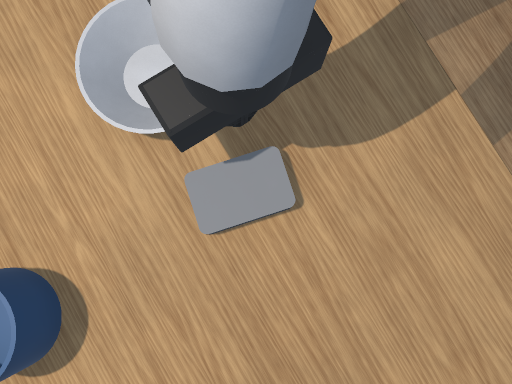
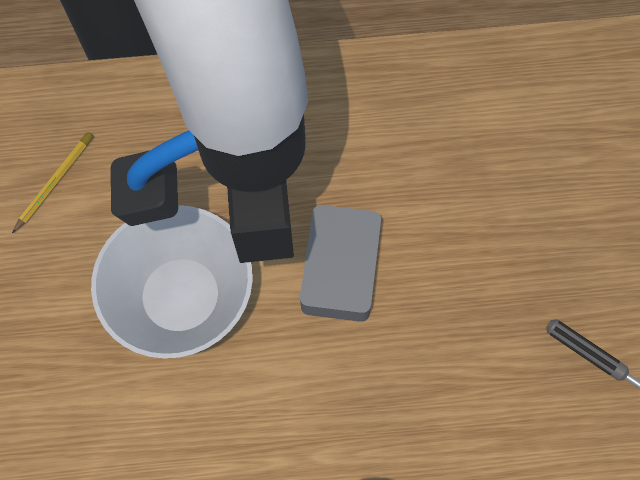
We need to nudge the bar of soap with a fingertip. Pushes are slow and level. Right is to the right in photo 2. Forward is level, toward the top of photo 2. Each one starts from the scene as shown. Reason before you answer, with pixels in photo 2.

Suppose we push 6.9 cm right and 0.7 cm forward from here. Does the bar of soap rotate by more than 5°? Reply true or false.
Center of mass: (341, 262)
Path: (268, 231) to (353, 222)
Looking along the push, its line passes 3.5 cm left of the center of mass.
Pushing on the left turns it clockwise.
Answer: true

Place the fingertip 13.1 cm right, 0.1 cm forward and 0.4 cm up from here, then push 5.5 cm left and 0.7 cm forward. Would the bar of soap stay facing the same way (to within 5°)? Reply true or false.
Center of mass: (341, 262)
Path: (432, 228) to (363, 220)
Looking along the push, its line passes 3.9 cm right of the center of mass.
Pushing on the right turns it counterclockwise.
Answer: false

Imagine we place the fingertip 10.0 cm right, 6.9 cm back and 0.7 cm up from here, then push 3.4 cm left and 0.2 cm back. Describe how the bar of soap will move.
Center of mass: (341, 262)
Path: (396, 310) to (352, 312)
Looking along the push, its line passes 4.2 cm left of the center of mass.
Pushing on the left turns it clockwise.
Answer: It slides, and turns clockwise by about 20° (seen from above).

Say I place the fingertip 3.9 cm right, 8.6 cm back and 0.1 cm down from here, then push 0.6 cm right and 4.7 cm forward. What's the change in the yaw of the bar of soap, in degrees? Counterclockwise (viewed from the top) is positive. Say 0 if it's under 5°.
Center of mass: (341, 262)
Path: (317, 335) to (325, 277)
Looking along the push, its line passes 1.1 cm left of the center of mass.
Pushing on the left turns it clockwise.
Answer: -11

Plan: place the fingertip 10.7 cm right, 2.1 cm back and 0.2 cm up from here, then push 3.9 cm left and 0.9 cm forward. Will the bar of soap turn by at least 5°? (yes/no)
Center of mass: (341, 262)
Path: (402, 254) to (353, 244)
Looking along the push, its line passes 1.8 cm right of the center of mass.
Pushing on the right turns it counterclockwise.
Answer: yes

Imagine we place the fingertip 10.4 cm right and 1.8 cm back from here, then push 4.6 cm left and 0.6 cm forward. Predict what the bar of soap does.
Center of mass: (341, 262)
Path: (398, 252) to (341, 245)
Looking along the push, its line passes 1.7 cm right of the center of mass.
Pushing on the right turns it counterclockwise.
Answer: It slides, and turns counterclockwise by about 30° (seen from above).

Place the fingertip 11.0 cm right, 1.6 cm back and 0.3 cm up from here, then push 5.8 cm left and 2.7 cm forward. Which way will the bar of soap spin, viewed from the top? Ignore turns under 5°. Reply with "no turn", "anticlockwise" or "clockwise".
Center of mass: (341, 262)
Path: (406, 248) to (333, 217)
Looking along the push, its line passes 3.4 cm right of the center of mass.
Pushing on the right turns it counterclockwise.
Answer: anticlockwise
